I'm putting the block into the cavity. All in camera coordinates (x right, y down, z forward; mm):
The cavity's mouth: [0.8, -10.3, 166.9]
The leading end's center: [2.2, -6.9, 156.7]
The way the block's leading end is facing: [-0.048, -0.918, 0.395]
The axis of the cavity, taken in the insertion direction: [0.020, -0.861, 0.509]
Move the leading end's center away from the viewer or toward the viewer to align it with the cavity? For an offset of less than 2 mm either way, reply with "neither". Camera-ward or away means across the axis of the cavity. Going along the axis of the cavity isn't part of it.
Away

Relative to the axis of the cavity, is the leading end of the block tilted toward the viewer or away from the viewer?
Toward

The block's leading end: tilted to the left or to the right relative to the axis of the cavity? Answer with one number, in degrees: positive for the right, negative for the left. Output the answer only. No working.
-3.9

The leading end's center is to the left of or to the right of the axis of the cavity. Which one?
Right
